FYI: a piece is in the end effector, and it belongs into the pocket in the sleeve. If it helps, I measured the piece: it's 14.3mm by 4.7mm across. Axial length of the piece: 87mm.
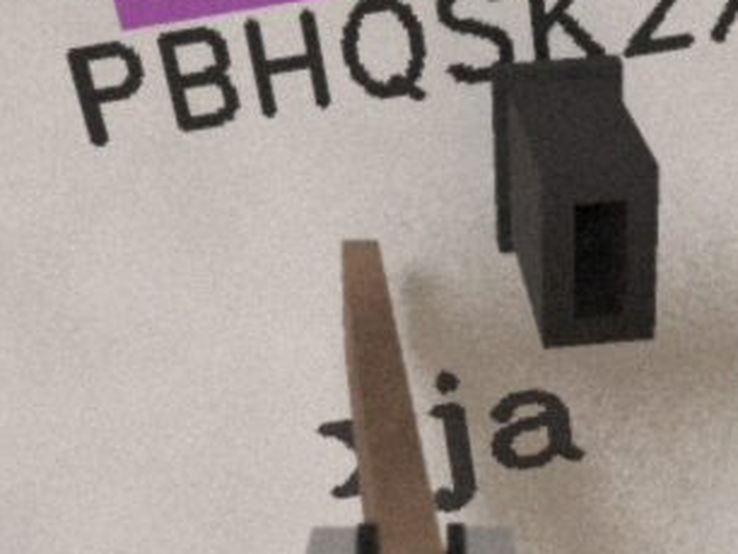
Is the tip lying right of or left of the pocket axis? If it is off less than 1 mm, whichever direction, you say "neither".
Left
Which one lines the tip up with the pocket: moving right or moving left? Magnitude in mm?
Right, 31.2 mm
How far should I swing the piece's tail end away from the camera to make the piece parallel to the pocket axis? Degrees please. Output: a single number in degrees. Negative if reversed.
+6
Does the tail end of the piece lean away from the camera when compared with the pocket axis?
No
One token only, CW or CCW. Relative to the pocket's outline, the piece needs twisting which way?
CCW
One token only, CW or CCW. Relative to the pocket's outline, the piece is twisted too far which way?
CW
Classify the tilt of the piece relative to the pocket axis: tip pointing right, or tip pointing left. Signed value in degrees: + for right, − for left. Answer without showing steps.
-3
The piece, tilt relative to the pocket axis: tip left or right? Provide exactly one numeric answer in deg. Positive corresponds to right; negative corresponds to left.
-3
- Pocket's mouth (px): (599, 260)
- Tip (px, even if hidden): (360, 292)
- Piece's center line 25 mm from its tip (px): (371, 363)
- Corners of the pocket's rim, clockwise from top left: (573, 204), (626, 200), (624, 314), (573, 319)
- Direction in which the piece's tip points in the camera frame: [-0.08, -0.42, 0.90]
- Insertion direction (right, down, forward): [-0.06, -0.53, 0.85]
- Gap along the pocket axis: 7.3 mm
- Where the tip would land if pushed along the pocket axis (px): (358, 269)
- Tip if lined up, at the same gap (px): (609, 284)
